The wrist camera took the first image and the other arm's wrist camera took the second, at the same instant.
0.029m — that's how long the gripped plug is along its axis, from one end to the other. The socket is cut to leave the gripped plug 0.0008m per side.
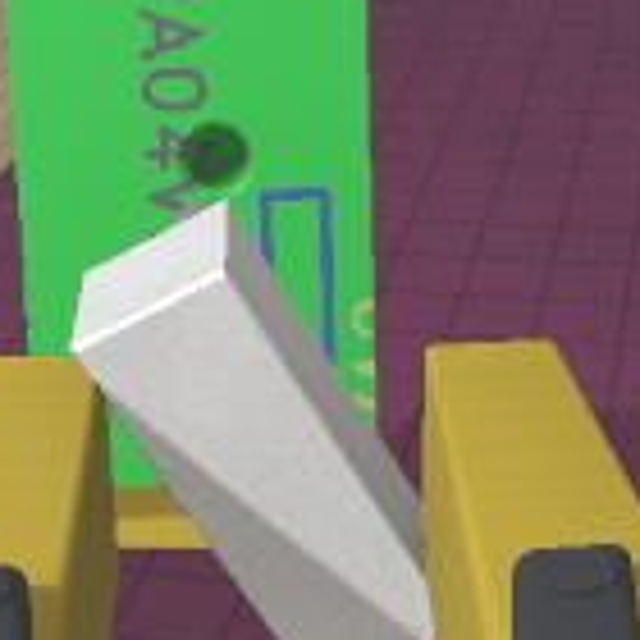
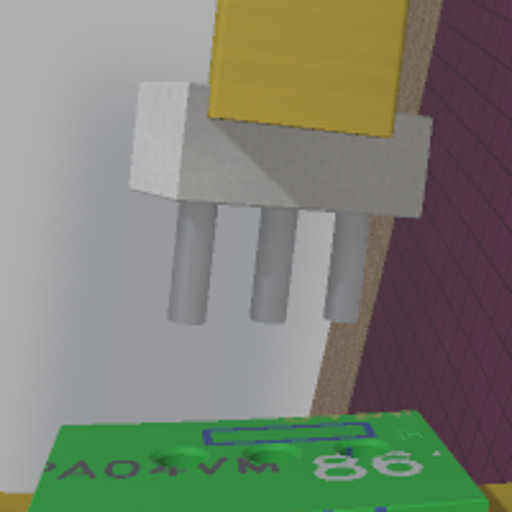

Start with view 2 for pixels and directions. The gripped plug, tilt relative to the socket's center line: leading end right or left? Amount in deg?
Left, 8°

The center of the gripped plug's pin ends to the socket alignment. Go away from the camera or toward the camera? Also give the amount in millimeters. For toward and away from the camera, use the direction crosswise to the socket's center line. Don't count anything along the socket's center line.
Toward, 4.6 mm

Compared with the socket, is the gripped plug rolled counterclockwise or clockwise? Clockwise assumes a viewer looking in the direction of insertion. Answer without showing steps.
Counterclockwise

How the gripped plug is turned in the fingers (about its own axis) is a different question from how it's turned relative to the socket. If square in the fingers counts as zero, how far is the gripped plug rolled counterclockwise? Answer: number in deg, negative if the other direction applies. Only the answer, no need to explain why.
28
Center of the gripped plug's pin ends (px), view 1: (269, 329)
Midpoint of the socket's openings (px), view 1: (222, 276)
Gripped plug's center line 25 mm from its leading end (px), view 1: (273, 473)
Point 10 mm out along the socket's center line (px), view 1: (220, 307)
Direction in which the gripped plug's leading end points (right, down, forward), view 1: [0.01, -0.22, 0.98]
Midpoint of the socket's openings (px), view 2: (272, 453)
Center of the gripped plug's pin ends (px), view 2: (267, 320)
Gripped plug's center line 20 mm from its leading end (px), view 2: (284, 167)
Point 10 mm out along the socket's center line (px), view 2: (270, 379)
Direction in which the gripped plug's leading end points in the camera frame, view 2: [-0.11, 0.99, 0.12]
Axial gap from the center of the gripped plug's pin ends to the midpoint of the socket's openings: 16.7 mm
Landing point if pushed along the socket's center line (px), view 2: (269, 441)
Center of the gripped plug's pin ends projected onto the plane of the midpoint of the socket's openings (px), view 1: (268, 275)
